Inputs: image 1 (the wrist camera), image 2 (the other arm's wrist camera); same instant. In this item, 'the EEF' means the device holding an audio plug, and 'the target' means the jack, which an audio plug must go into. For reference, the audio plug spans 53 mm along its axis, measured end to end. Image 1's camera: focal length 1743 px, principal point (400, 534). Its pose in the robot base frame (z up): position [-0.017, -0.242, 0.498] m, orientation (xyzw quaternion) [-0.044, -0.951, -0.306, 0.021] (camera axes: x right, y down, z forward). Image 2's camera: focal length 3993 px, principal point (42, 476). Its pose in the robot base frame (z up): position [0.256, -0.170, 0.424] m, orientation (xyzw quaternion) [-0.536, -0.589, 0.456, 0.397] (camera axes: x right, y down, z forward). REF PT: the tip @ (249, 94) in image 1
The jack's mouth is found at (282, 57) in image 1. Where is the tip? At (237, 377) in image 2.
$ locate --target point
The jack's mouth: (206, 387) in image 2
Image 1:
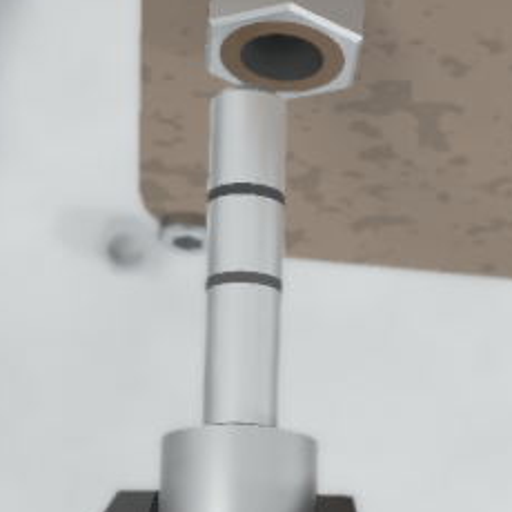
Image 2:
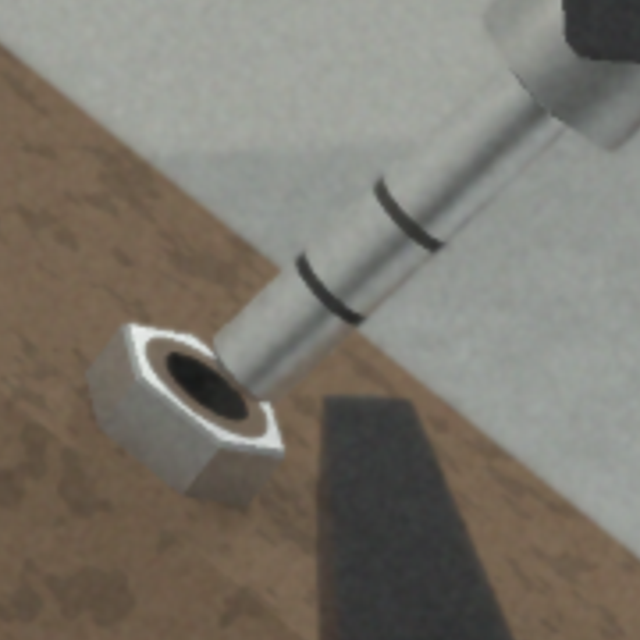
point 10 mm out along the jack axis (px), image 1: (276, 162)
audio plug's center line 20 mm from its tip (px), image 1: (243, 323)
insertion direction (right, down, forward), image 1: [0.03, -0.95, 0.31]
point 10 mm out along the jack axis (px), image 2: (289, 279)
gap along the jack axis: 3.0 mm
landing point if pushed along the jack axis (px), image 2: (213, 409)
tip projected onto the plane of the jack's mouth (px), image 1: (251, 64)

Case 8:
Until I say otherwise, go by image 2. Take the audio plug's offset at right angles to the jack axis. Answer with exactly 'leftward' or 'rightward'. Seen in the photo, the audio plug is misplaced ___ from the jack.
rightward

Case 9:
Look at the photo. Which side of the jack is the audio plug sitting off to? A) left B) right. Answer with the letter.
B

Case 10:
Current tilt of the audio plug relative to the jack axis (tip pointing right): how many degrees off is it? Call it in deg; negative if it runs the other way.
-8

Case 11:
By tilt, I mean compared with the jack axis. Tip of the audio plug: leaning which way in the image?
Left

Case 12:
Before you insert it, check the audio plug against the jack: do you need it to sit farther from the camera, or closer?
Farther

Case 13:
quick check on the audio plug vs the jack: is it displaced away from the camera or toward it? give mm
toward the camera, 2.6 mm

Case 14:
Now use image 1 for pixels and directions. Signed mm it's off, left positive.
2.6 mm

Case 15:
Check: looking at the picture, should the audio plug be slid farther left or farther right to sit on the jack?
Farther right
